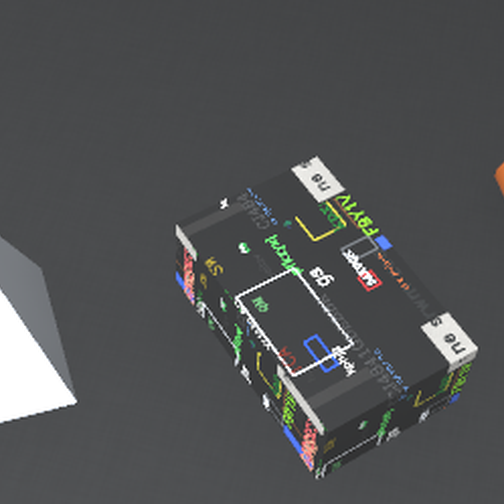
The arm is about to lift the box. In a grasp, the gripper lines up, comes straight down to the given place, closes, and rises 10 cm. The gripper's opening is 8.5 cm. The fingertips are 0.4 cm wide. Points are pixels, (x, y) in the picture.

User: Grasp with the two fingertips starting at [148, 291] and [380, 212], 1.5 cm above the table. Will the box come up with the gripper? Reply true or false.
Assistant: true
